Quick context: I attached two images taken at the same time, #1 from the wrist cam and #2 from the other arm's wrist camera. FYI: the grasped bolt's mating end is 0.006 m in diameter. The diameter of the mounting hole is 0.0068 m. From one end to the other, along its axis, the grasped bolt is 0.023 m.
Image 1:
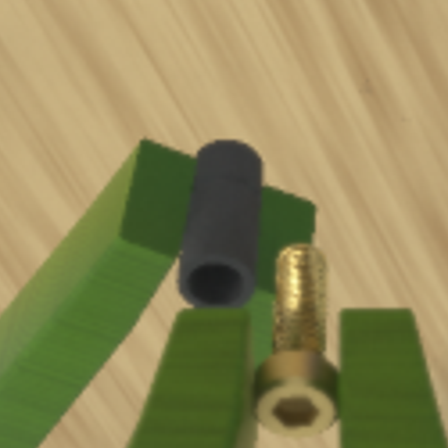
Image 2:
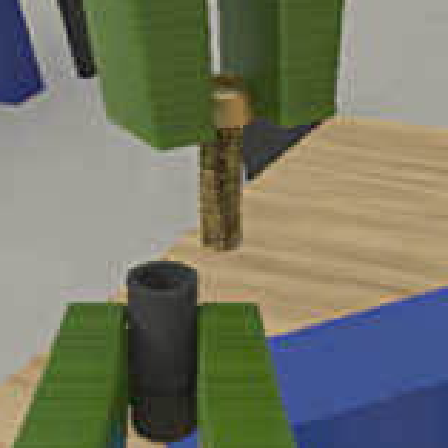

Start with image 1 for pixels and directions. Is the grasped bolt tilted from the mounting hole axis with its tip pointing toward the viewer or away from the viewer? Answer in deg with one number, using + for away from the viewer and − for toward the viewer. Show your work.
If it were straight, the grasped bolt would be seen about 42° from end-on
It's seen about 42° from end-on
Its tail end leans 42 - 42 = 0°
So: 0
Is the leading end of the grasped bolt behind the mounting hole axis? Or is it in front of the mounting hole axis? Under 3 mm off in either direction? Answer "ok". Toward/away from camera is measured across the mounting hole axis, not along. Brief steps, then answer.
Image 1: tip at (303, 261), mounting hole at (215, 284)
Image 2: tip at (220, 243), mounting hole at (162, 277)
Let g be the gap along the axis, d the offset away from image 1's camera, and s the offset to the right in image 1
s ≈ 10.1 mm
In image 1 it looks -3.6 mm out along the axis: 0.68 g + 0.73 d - 0.03 s = -3.6
In image 2 it looks 4.5 mm out along the axis: 0.87 g - 0.47 d + 0.16 s = 4.5
Solving: g = 0.6 mm, d = -5.1 mm
So: in front
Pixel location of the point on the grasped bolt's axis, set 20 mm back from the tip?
(296, 388)
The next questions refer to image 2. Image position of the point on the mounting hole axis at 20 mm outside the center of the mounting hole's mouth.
(159, 135)
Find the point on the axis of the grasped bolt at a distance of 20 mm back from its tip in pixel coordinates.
(220, 106)
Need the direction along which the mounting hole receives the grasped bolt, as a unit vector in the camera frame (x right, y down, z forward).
[0.00, 0.92, 0.40]
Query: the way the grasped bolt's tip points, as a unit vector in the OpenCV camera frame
[0.01, 0.91, 0.41]
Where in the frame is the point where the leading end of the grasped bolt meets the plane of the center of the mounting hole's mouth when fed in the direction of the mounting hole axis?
(220, 247)
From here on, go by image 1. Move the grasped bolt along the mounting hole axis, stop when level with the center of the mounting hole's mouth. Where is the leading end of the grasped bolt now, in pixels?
(303, 258)
